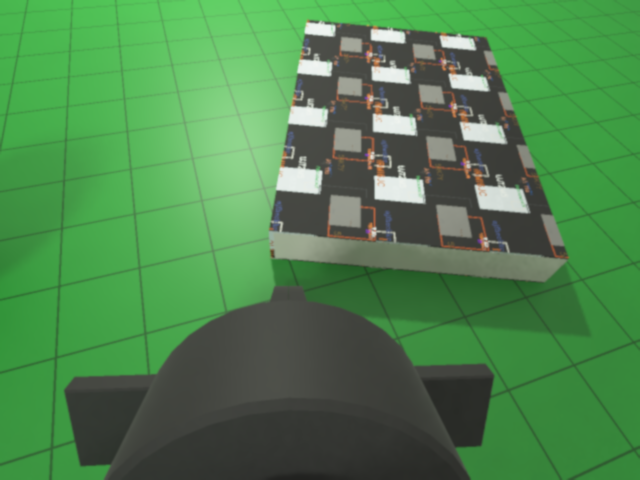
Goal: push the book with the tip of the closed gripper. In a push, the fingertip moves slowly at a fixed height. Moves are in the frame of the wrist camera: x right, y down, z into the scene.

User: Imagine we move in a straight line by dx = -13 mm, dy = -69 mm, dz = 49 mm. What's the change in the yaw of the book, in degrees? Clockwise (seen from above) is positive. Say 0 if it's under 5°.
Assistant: 22

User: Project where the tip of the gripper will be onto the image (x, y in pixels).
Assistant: (273, 160)

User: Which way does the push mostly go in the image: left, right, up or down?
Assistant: up
